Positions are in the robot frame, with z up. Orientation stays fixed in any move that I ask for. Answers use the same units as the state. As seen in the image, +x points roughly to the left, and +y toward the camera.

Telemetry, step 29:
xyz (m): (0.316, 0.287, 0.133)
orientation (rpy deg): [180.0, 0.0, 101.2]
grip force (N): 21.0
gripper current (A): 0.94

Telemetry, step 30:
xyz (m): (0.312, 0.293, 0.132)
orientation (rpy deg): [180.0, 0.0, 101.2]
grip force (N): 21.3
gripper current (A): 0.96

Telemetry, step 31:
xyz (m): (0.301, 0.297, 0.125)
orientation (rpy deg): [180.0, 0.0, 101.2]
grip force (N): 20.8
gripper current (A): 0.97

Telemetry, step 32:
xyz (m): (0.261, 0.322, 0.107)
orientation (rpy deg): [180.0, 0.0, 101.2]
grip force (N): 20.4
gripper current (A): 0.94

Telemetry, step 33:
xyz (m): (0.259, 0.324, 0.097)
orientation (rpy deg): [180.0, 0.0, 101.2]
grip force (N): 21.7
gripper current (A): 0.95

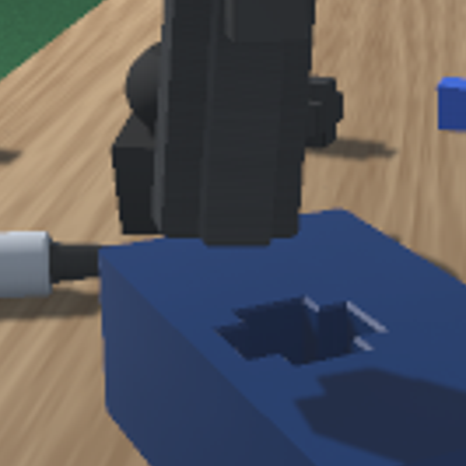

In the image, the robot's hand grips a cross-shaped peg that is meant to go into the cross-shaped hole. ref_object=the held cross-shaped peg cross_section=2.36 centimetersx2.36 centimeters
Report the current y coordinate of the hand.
0.324

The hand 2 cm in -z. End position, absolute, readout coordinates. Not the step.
(0.259, 0.324, 0.077)
